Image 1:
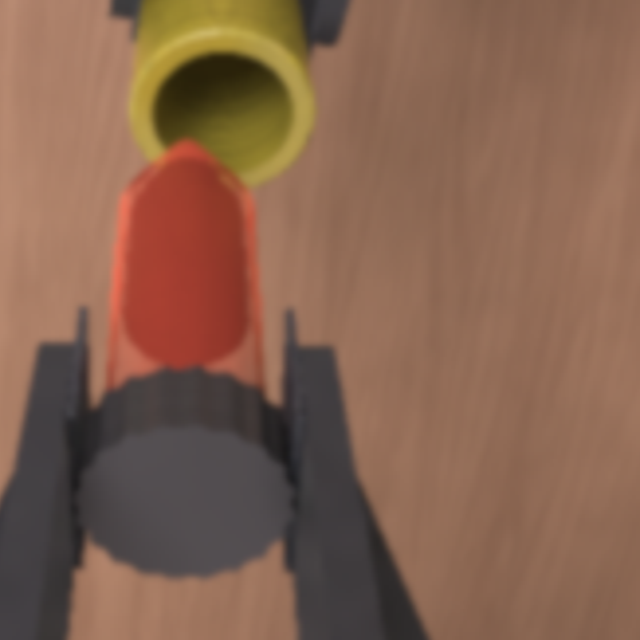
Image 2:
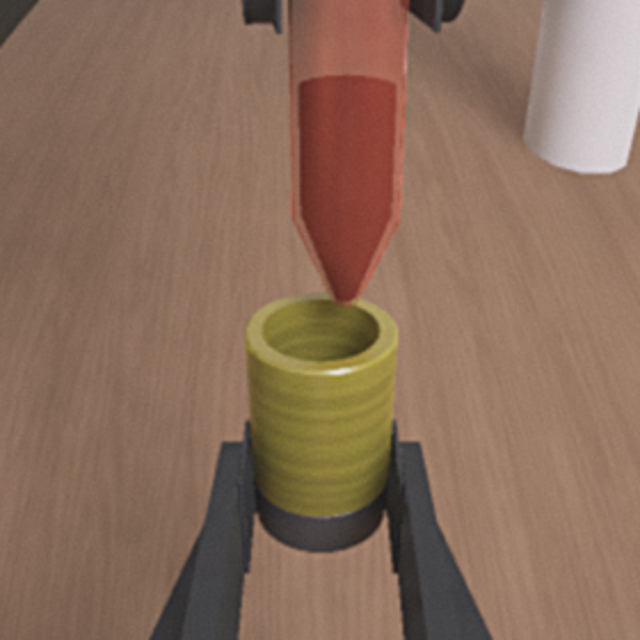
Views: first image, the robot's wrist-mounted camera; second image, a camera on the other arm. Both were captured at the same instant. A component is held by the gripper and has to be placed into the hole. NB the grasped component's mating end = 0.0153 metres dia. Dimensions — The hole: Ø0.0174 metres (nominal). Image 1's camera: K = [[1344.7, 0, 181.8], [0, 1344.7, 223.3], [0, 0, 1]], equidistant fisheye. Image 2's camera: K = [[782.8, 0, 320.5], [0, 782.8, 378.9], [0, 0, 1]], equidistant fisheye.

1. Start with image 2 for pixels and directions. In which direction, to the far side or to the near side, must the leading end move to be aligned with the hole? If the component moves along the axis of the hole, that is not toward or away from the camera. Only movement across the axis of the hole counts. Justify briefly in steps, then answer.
Image 2: leading end at (344, 301), hole at (321, 328)
Image 1: leading end at (187, 153), hole at (222, 115)
Let g be the gap along the axis, d the offset away from image 2's camera, and s the offset to the right in image 2
s ≈ 3.5 mm
In image 2 it looks 4.1 mm out along the axis: 0.85 g + 0.52 d - 0.01 s = 4.1
In image 1 it looks 4.5 mm out along the axis: 0.48 g + 0.86 d - 0.18 s = 4.5
Solving: g = 1.8 mm, d = 4.9 mm
Answer: Near side
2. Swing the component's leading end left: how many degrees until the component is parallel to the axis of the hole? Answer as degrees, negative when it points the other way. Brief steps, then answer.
Leading end at (344, 301)
30 mm back along its center line: (347, 106)
If it were straight, that would be at (347, 106)
The difference has a component of 0.5 px left
At about 7.53 px/mm, that's 0.5 / 7.53 = 0.1 mm
Its tail end leans asin(0.1 / 30) = 0° that way
Answer: 0
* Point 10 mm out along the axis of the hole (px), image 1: (224, 157)
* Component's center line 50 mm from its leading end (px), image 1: (185, 433)
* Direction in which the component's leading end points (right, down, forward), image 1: [0.01, -0.55, 0.83]
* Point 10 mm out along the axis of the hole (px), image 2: (321, 267)
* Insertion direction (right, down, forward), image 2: [0.00, 0.82, 0.58]
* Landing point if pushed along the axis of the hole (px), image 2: (344, 311)
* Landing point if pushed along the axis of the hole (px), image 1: (187, 146)
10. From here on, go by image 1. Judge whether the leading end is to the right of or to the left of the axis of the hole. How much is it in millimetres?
Left, 4.3 mm
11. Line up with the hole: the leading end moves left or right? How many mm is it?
Right, 4.3 mm
